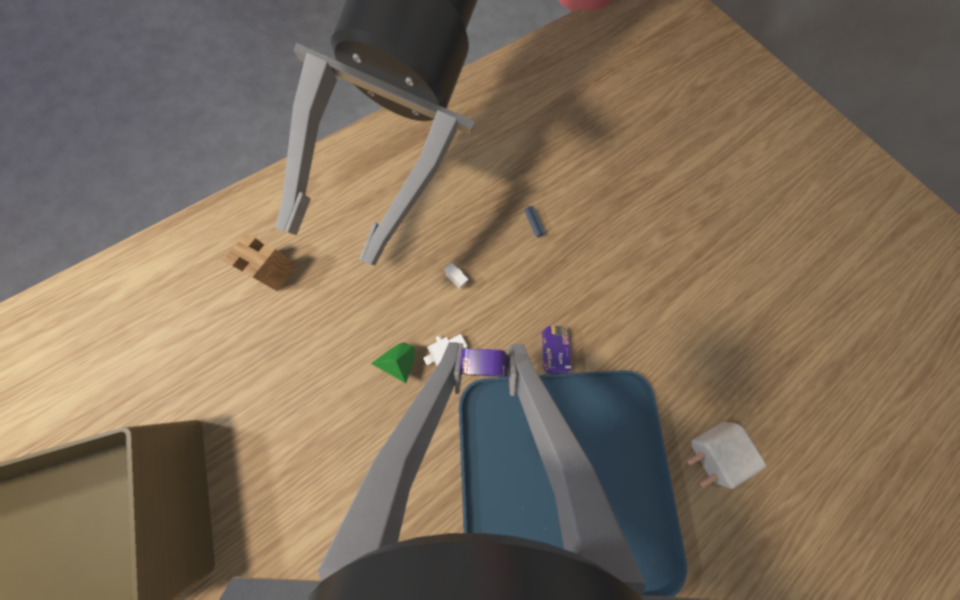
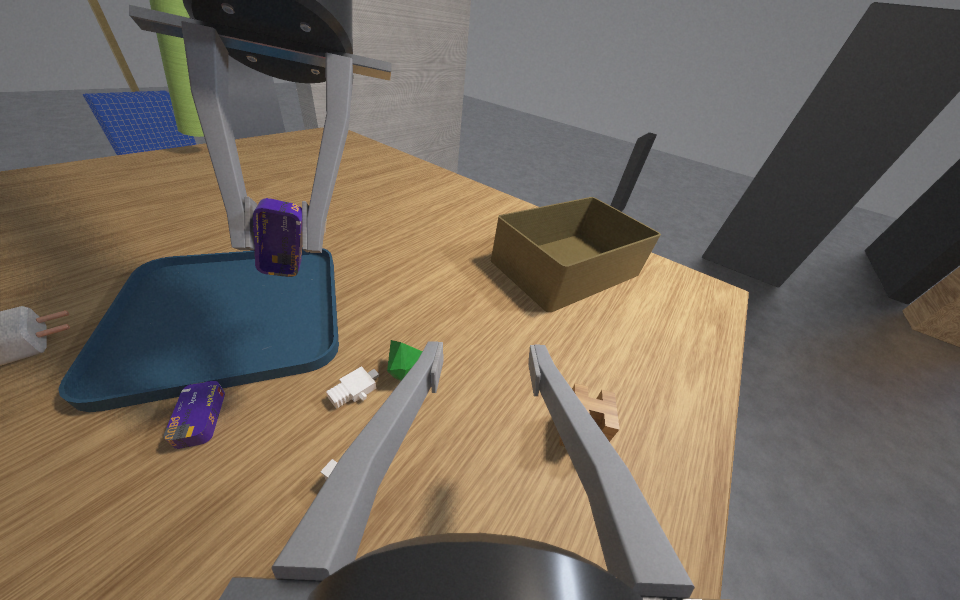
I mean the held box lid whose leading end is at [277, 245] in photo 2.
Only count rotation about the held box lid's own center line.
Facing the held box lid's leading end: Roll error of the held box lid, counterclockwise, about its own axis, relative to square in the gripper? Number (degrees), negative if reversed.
-8

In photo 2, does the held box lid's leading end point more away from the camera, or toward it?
Toward

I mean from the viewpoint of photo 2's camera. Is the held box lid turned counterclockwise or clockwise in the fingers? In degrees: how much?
8° clockwise

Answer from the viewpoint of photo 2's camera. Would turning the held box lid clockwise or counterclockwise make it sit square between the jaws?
Counterclockwise

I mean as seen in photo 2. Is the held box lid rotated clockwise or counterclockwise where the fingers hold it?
Clockwise
